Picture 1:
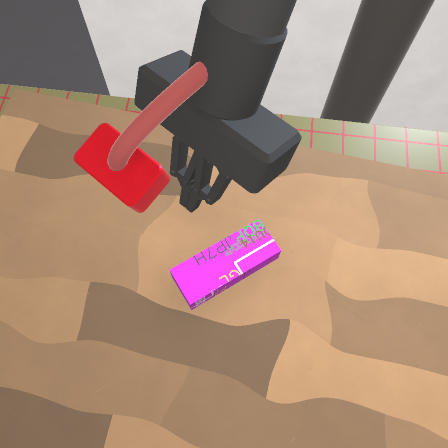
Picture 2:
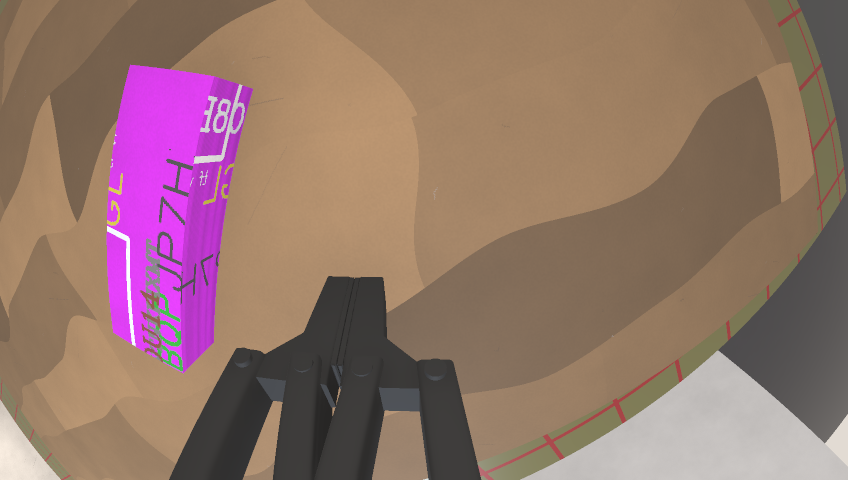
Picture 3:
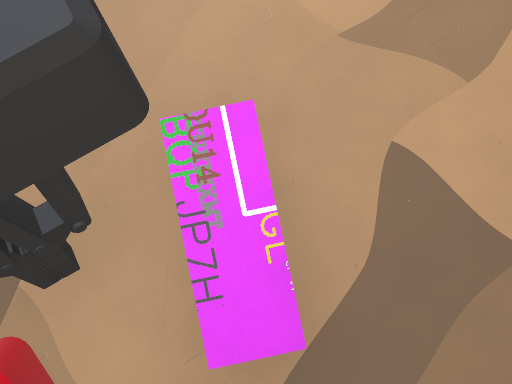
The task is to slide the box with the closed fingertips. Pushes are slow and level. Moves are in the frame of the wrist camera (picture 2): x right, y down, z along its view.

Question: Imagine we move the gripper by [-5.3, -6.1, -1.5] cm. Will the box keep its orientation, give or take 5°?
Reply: No.

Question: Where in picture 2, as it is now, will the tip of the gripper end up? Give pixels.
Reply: [187, 88]
